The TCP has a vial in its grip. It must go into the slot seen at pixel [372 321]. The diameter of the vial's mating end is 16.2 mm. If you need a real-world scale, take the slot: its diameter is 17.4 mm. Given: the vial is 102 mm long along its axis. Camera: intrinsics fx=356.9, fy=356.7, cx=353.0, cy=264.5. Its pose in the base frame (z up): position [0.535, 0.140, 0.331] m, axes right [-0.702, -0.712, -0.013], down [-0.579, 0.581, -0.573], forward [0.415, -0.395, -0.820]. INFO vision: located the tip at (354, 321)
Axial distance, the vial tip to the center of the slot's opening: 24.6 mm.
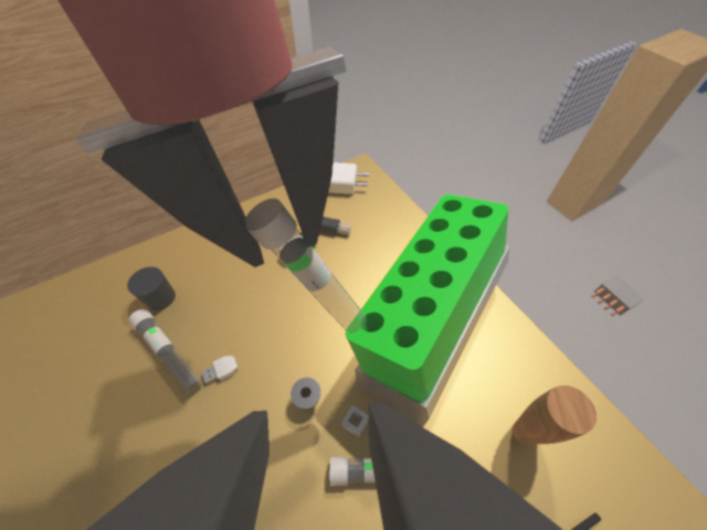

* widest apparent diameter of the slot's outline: 24 px
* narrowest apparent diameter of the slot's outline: 20 px
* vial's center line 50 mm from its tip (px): (318, 279)
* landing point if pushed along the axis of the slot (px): (363, 341)
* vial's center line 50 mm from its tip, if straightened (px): (333, 270)
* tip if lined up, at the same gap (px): (364, 301)
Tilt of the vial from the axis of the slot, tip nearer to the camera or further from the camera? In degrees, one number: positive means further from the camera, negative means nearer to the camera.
1
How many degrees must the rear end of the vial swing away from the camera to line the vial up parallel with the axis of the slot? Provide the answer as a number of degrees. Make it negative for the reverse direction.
1
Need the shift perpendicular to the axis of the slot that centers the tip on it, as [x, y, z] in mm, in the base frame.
[6.1, -15.7, -0.8]
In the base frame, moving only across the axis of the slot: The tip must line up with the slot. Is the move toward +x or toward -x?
+x
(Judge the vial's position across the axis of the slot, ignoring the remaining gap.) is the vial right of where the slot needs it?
no
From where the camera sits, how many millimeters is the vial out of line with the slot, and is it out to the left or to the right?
11 mm, to the left
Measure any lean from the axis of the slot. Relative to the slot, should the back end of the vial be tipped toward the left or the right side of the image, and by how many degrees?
Toward the right side, 11 degrees
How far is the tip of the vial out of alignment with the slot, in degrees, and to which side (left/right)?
11 degrees, right
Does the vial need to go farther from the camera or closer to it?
Farther from the camera, by 13 mm.
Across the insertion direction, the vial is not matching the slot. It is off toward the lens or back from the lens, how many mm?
Toward the lens, 13 mm.
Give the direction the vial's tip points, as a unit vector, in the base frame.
[-0.32, -0.23, -0.92]
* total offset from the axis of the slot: 17 mm
